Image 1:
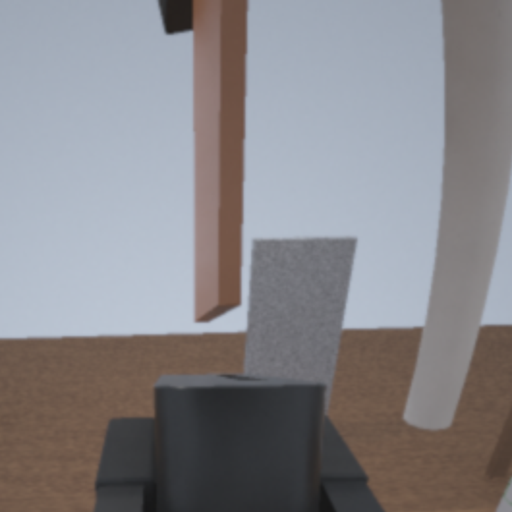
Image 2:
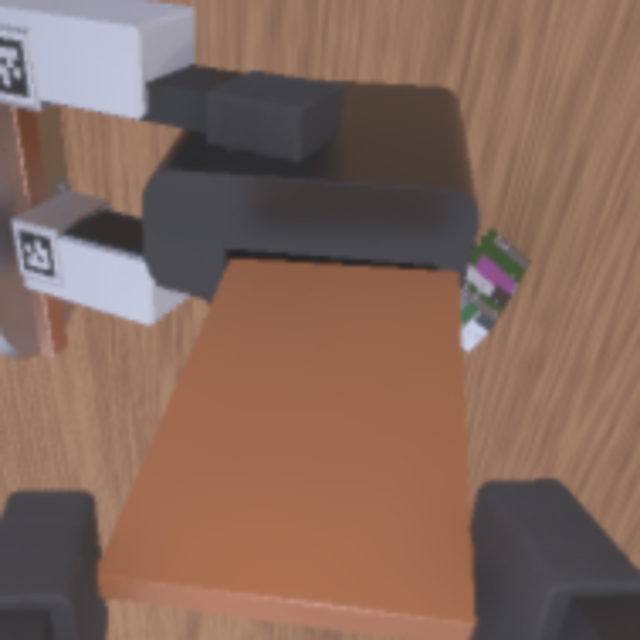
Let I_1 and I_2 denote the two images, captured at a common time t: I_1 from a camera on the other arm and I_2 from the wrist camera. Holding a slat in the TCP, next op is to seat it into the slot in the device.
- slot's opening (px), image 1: [234, 376]
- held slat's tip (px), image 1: [212, 316]
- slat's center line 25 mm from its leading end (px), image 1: [213, 200]
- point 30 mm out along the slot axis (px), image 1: [236, 243]
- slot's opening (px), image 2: [328, 268]
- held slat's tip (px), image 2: [341, 275]
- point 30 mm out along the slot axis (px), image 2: [318, 332]
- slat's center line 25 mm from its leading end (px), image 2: [330, 332]
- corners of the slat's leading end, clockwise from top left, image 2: [230, 258], [459, 271], [454, 292], [231, 278]
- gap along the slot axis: 14 mm
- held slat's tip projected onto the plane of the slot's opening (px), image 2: [344, 247]
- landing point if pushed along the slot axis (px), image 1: [212, 376]
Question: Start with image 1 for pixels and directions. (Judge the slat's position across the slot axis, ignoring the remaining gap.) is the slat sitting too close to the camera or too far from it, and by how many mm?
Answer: too far from the camera, 2 mm
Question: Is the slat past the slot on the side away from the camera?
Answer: Yes
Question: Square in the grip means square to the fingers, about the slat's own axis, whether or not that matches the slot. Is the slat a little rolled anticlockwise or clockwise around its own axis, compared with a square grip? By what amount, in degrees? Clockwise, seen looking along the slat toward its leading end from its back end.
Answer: 1.2 degrees anticlockwise
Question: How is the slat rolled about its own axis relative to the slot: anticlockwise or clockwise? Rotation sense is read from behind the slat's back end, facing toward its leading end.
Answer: anticlockwise
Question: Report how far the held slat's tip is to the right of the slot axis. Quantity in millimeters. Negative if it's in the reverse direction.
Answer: -5
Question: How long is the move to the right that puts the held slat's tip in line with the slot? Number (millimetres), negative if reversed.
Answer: 5
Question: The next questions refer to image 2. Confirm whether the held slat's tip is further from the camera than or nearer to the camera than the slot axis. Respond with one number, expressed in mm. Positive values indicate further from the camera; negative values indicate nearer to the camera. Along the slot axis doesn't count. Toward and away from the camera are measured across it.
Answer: -5
